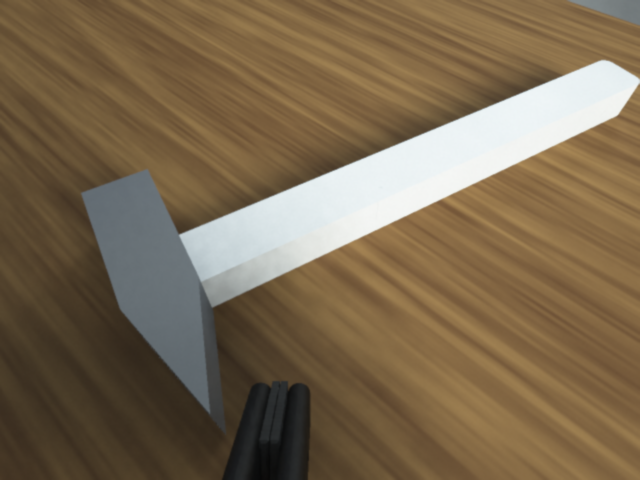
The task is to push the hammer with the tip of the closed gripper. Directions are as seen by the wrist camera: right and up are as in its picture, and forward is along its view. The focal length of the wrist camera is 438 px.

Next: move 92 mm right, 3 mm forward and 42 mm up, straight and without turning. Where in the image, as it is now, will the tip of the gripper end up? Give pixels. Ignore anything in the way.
(635, 240)

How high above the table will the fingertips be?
30 mm

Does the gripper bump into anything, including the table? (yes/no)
no

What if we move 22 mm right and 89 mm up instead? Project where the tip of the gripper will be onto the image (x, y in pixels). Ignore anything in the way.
(368, 53)

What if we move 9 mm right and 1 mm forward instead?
(317, 405)

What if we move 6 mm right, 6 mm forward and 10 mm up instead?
(304, 359)

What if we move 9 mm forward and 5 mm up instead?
(283, 376)
